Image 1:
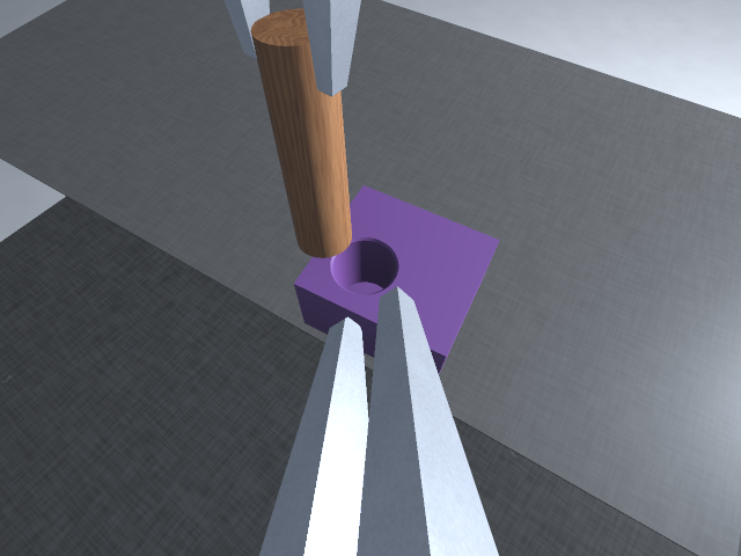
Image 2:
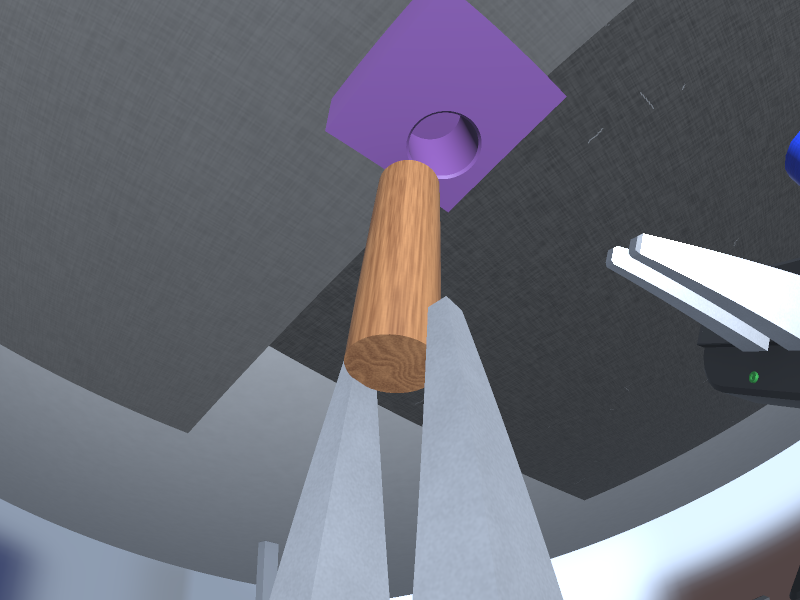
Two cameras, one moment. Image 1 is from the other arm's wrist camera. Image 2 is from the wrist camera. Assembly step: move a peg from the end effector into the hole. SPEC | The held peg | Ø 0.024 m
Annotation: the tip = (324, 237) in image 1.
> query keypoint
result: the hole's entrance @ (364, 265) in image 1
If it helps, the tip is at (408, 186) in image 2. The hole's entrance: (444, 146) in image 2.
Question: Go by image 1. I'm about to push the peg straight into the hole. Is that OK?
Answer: Not yet. Swing the peg's rear end 8° toward the camera, pivoting on its tip. Move the peg 16.5 mm right and 12.3 mm toward the camera. Then guide it straight in.

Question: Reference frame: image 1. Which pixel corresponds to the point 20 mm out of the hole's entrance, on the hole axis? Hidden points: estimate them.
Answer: (364, 237)

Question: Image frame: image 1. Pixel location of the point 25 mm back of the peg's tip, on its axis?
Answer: (318, 193)

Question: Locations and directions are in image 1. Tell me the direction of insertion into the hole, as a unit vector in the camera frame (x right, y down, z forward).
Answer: [-0.01, 0.51, 0.86]

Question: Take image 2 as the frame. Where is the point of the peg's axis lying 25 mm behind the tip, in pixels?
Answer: (405, 222)

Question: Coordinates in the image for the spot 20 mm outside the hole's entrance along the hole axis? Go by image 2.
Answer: (453, 169)

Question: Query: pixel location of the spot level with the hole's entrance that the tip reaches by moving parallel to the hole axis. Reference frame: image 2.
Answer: (407, 180)

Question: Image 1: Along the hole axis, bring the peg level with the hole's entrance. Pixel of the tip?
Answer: (325, 244)
